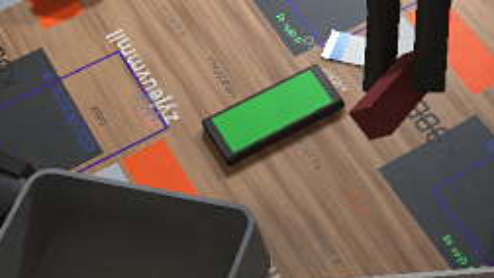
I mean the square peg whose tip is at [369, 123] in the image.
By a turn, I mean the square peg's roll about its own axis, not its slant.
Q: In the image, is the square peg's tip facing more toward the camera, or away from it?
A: Toward
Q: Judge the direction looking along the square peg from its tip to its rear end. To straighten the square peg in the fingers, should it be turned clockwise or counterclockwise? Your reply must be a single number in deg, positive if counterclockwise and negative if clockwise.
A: -13
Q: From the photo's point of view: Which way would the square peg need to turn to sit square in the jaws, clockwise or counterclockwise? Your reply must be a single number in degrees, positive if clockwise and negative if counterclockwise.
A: +13
